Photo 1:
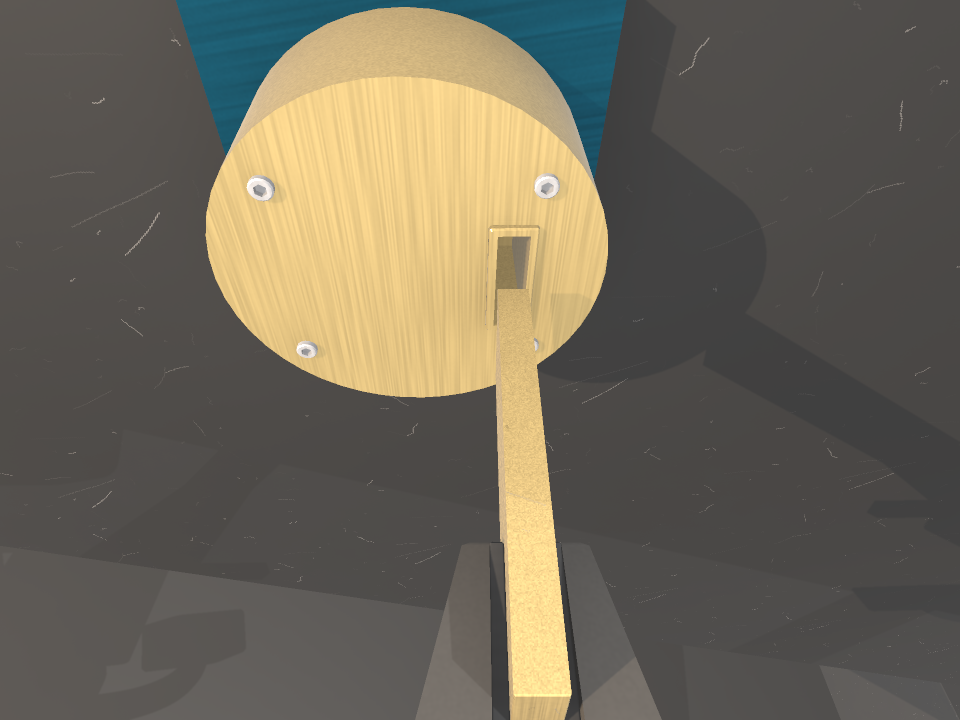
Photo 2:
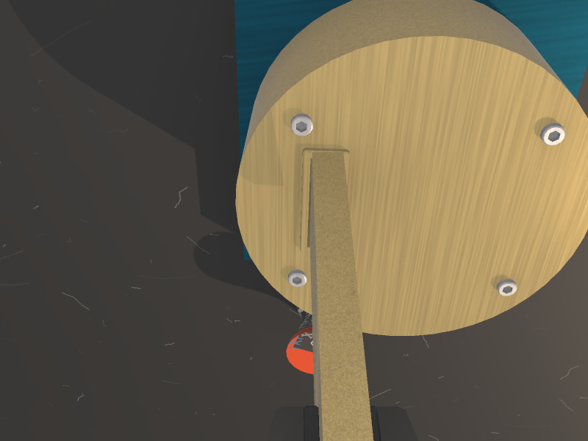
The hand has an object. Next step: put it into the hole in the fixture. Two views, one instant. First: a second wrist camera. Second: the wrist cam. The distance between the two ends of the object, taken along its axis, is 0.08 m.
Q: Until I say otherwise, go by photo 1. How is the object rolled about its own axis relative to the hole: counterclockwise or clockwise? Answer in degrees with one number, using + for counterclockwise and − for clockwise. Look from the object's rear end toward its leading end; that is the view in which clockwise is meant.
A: 1
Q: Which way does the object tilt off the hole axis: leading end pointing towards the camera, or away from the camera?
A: away
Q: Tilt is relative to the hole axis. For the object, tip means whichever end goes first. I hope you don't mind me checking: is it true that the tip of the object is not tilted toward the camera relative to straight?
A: Yes
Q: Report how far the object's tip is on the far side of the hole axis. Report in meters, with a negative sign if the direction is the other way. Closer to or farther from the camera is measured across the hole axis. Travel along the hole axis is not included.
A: 0.008
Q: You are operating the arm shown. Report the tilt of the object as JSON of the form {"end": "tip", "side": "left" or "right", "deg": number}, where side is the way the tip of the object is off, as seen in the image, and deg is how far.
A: {"end": "tip", "side": "right", "deg": 2}
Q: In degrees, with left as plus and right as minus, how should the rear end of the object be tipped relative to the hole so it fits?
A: -2°
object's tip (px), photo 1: [511, 335]
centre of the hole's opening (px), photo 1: [510, 284]
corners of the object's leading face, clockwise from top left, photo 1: [497, 288], [528, 288], [522, 376], [495, 376]
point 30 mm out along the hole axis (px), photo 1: [523, 385]
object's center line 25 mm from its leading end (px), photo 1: [516, 416]
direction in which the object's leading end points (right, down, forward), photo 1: [0.00, -0.67, 0.75]
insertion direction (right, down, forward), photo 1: [-0.04, -0.74, 0.67]
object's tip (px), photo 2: [325, 198]
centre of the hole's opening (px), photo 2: [323, 205]
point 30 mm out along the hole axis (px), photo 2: [322, 288]
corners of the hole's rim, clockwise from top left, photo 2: [310, 158], [341, 159], [334, 248], [307, 247]
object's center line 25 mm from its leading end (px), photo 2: [330, 281]
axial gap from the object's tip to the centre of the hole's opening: 0.009 m
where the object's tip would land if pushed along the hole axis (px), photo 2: [325, 178]
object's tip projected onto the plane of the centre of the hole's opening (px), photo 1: [508, 309]
